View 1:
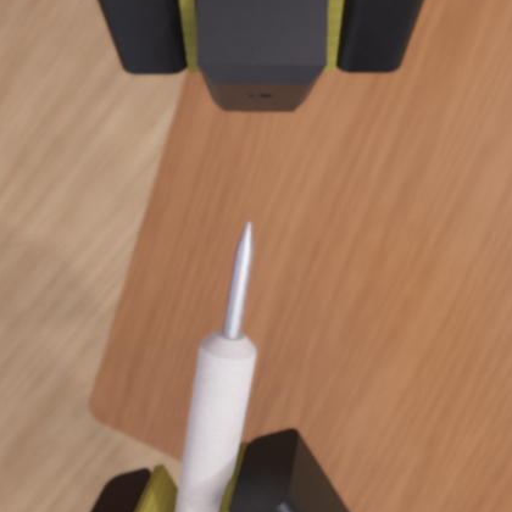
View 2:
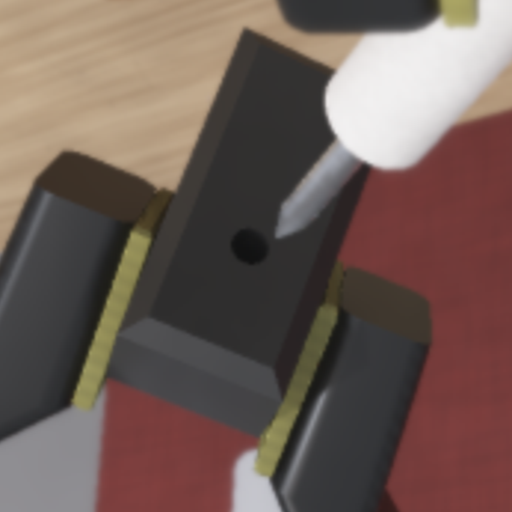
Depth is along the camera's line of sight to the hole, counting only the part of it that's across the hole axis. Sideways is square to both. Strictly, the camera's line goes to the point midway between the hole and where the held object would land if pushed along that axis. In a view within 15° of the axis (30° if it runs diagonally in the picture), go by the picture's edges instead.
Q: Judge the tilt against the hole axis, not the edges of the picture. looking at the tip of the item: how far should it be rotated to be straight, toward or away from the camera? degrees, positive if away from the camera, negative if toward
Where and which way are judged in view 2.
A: +12°

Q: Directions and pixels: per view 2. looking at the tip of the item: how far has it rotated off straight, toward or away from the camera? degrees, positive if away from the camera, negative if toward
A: -12°

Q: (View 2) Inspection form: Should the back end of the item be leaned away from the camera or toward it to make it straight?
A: The back end should be leaned 12° toward the camera.

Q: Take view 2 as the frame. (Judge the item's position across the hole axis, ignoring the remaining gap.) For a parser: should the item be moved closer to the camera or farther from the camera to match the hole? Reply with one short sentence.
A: It should be moved farther from the camera.

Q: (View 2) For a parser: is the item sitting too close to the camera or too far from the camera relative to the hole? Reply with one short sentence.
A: It is too close to the camera.

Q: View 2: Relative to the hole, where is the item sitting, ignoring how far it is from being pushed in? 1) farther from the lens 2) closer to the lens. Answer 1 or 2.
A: 2

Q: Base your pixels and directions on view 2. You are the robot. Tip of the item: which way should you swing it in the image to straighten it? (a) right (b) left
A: a
